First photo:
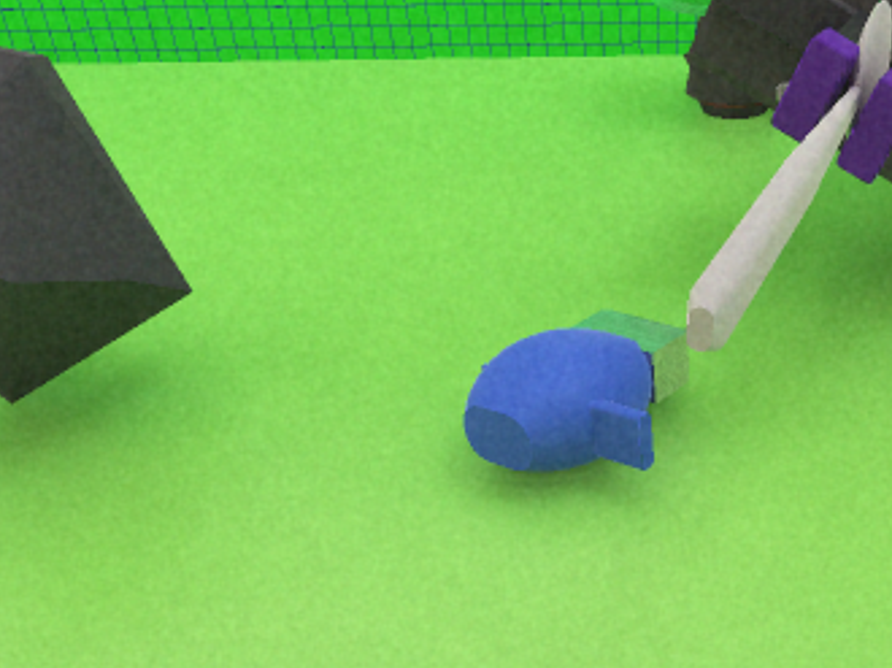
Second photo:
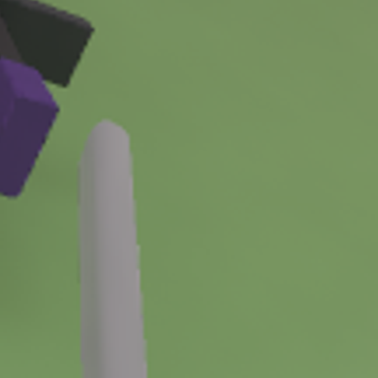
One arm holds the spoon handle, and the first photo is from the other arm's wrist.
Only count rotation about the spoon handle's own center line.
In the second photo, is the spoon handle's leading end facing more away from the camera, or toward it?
Away
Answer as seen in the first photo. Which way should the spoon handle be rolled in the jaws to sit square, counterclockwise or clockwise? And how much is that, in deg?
Clockwise, 19°
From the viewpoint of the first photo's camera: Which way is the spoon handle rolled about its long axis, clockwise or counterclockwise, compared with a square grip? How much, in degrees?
Counterclockwise, 19°
